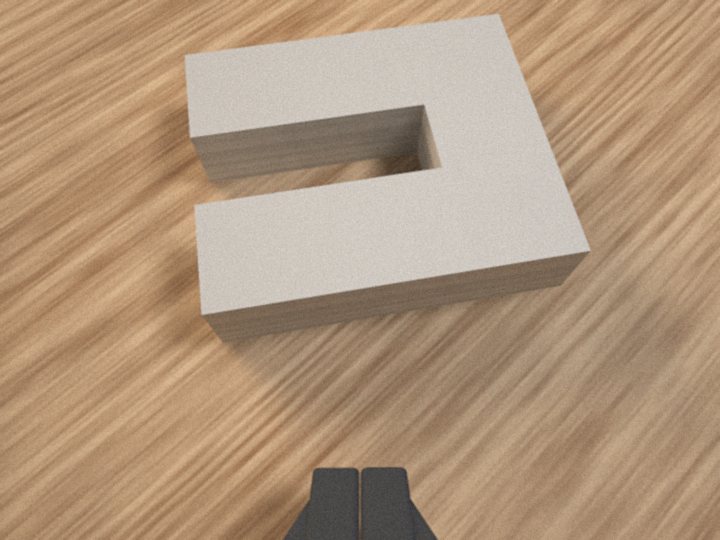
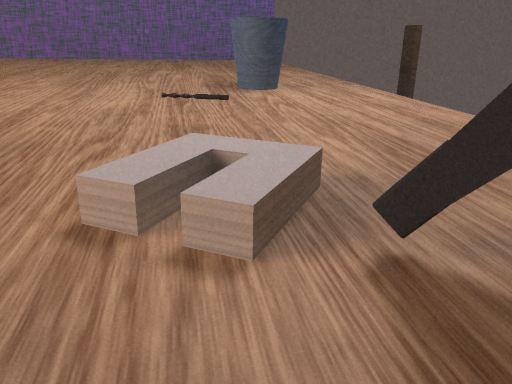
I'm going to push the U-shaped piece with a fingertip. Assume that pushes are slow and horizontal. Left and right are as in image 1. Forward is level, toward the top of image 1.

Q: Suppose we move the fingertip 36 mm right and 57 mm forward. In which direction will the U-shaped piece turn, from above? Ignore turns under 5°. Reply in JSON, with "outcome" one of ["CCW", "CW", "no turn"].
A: {"outcome": "CCW"}
